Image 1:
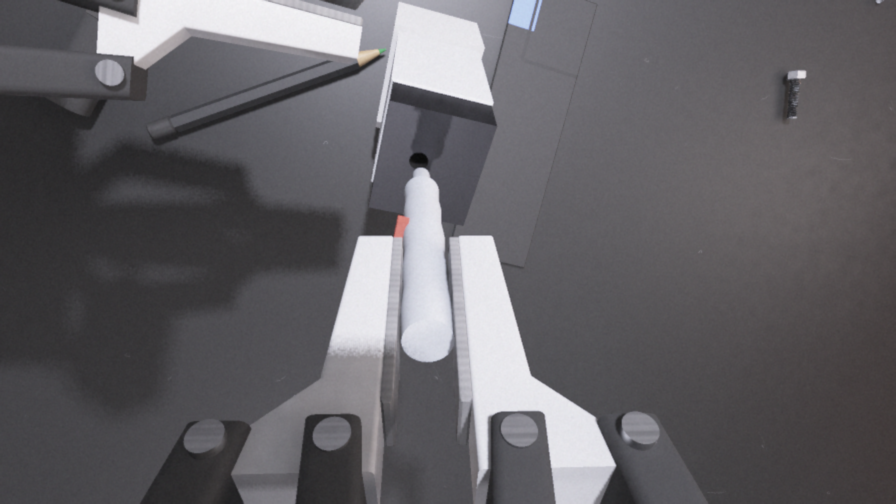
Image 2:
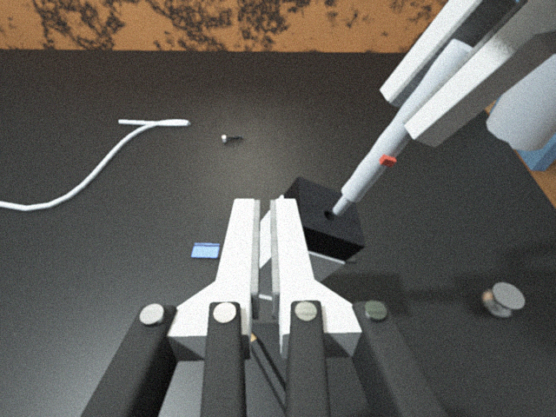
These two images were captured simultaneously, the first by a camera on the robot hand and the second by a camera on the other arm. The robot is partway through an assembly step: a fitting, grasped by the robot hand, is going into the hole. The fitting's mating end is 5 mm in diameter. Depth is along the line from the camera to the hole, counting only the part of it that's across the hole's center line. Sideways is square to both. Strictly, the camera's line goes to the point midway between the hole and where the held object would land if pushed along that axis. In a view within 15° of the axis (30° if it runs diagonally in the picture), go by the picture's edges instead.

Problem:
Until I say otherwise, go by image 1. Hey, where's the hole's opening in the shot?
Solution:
[418, 161]
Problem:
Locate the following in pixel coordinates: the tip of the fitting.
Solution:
[420, 175]
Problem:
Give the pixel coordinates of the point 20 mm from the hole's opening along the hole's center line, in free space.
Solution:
[418, 196]
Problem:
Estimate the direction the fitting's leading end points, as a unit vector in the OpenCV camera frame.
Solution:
[-0.06, -0.48, 0.88]
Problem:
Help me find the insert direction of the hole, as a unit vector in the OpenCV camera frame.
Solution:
[-0.04, -0.61, 0.79]
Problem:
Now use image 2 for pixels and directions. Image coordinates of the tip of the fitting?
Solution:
[337, 211]
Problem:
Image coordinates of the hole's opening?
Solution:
[329, 215]
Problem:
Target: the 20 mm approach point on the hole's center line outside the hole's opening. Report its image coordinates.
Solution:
[356, 189]
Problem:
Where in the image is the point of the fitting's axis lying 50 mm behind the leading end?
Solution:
[404, 125]
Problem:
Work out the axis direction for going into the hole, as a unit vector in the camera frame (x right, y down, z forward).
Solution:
[-0.47, 0.58, 0.67]
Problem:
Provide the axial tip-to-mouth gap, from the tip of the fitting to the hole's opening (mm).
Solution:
3 mm
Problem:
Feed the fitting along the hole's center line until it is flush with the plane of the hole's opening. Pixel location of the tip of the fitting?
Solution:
[333, 215]
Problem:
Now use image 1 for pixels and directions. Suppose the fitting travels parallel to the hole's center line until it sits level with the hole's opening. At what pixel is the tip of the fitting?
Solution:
[420, 170]
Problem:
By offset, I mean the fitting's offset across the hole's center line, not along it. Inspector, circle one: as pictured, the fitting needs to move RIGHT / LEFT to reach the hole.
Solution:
Left
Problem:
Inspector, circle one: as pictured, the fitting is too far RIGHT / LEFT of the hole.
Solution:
Right
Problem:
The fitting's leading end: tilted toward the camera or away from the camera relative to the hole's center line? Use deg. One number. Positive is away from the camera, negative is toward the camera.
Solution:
+9
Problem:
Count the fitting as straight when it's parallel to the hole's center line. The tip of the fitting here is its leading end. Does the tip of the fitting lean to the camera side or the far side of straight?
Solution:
It leans to the far side, by 9°.
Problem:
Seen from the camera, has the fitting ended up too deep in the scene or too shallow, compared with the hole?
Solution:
Too deep
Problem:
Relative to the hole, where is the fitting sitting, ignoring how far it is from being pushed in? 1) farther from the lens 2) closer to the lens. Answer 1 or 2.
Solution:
1
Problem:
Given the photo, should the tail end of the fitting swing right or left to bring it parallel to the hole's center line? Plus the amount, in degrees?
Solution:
left, 1 degree
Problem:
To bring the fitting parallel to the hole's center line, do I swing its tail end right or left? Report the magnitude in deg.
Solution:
left, 1 degree
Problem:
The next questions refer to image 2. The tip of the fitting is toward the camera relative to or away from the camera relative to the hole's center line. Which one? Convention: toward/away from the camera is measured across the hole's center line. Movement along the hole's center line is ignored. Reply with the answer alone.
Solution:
away
